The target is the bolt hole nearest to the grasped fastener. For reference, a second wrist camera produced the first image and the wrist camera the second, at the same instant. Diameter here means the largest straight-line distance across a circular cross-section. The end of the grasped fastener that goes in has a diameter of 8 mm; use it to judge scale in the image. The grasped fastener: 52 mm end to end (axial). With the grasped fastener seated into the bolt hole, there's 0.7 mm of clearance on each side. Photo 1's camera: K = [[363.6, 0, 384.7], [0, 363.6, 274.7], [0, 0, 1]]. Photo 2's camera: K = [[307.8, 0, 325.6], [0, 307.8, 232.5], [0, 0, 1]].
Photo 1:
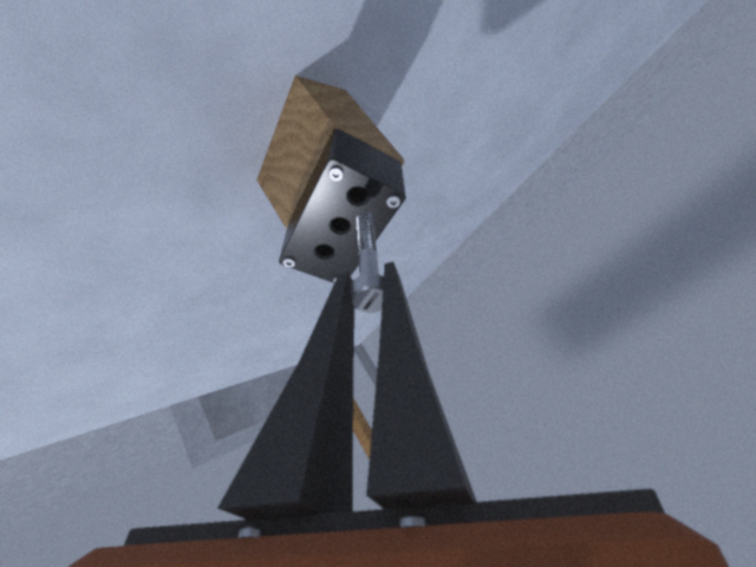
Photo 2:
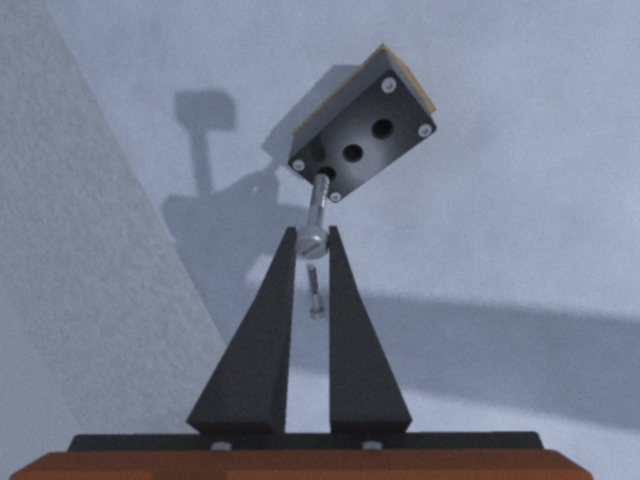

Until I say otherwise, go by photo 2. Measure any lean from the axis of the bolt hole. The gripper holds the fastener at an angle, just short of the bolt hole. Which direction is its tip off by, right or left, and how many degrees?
Right, 3 degrees
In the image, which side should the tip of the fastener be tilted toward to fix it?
Left
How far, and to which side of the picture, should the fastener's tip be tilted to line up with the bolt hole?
3° to the left
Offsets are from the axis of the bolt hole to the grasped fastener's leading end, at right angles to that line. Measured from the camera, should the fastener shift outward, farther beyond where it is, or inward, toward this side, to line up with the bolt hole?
Outward
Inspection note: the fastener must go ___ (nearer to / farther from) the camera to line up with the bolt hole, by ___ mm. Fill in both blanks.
Farther from, 4.7 mm
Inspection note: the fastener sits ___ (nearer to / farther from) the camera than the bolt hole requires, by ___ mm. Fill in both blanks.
Nearer to, 4.7 mm
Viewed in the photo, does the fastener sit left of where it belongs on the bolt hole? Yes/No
Yes
